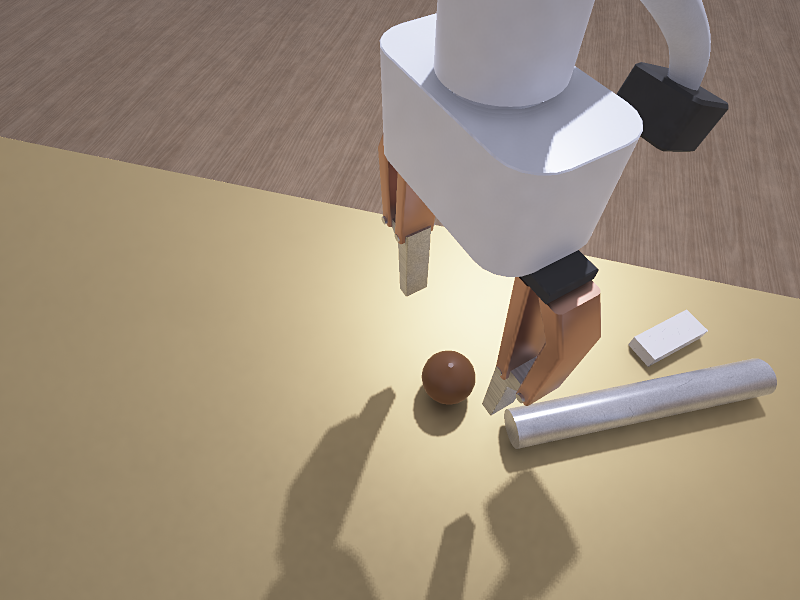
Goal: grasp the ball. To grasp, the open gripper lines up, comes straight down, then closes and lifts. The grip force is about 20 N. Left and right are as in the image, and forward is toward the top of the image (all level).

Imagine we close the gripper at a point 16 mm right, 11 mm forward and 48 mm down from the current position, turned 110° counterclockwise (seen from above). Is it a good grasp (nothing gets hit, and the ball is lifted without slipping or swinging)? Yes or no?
Yes
